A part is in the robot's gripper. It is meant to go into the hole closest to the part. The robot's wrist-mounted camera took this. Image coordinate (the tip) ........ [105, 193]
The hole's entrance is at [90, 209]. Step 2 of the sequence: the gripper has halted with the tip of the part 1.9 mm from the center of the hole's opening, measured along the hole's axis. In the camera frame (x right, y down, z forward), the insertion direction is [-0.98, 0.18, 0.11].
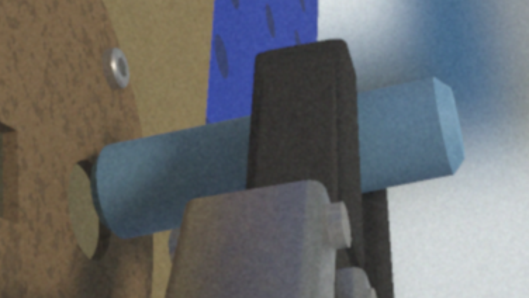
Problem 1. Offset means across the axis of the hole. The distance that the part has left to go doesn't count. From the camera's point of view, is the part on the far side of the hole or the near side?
The far side

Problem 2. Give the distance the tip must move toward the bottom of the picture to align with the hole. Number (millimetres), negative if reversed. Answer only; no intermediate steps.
2

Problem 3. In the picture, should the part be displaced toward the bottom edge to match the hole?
Yes
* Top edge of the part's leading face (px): [99, 160]
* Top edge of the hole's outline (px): [83, 159]
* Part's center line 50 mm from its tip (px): [427, 129]
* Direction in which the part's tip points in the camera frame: [-0.97, 0.20, 0.13]
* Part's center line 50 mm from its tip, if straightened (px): [429, 137]
